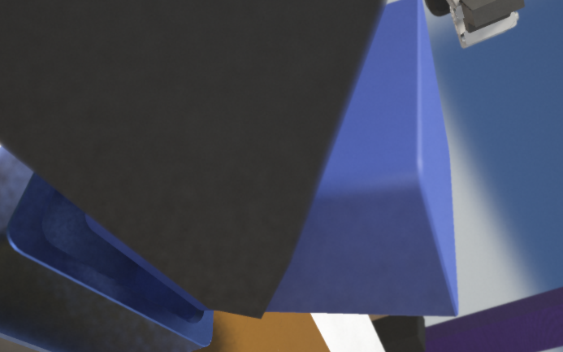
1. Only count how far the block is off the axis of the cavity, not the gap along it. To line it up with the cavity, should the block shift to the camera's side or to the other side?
the camera's side

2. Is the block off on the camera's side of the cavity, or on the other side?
the other side

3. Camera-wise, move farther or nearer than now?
Nearer

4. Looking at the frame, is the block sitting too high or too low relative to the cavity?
Too low

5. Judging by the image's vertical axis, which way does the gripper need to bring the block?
Up

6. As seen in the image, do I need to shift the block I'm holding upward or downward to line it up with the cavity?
upward

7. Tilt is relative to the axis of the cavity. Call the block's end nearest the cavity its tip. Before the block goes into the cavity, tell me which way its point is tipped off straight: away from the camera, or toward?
Away

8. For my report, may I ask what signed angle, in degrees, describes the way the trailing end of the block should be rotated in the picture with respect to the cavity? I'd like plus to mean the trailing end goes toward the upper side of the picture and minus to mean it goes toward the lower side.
+16°
